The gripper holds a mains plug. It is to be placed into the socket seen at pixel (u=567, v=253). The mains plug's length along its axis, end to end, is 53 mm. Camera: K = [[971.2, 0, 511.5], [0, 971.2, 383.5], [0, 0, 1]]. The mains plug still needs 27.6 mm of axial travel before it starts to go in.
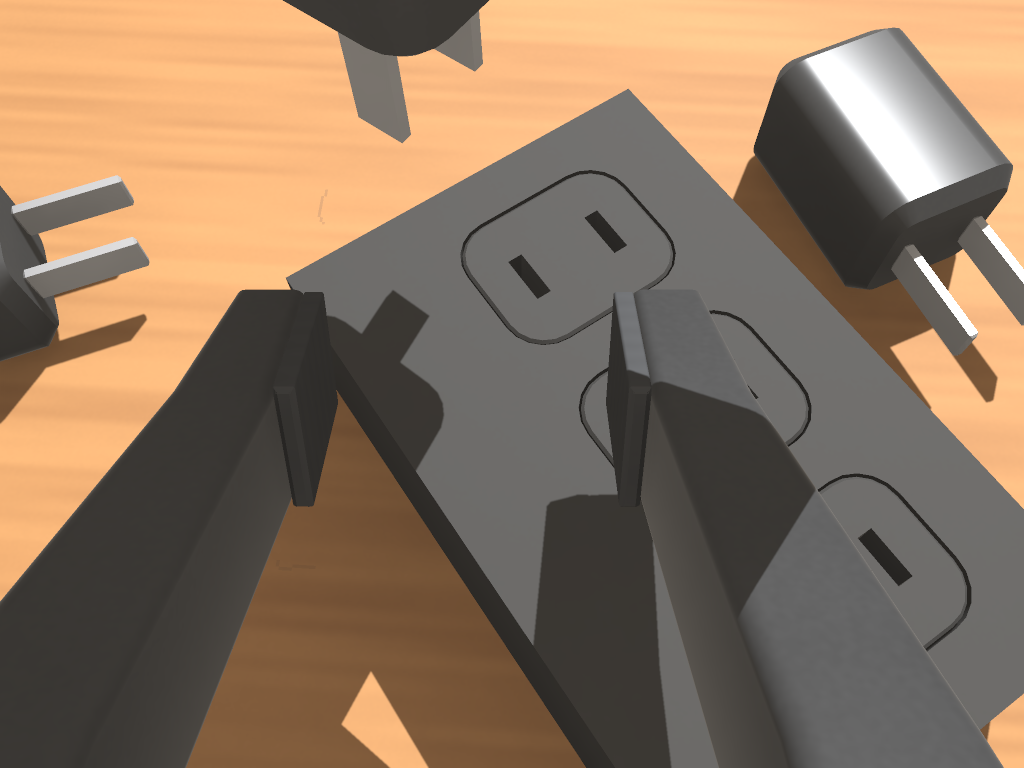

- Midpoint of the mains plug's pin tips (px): [422, 92]
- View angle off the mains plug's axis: 44°
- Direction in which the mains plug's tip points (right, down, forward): [0.03, 0.45, 0.89]
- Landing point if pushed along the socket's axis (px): [440, 231]
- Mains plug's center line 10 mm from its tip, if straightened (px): [412, 24]
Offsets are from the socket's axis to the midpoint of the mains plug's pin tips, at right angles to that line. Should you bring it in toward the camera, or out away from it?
In toward the camera
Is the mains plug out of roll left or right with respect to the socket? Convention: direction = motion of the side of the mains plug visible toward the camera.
Right
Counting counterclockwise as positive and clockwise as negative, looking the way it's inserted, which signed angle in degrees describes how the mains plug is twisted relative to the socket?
19°
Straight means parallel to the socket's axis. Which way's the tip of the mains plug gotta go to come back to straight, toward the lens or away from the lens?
Away
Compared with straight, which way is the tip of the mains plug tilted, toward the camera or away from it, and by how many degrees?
Toward the camera, 2°
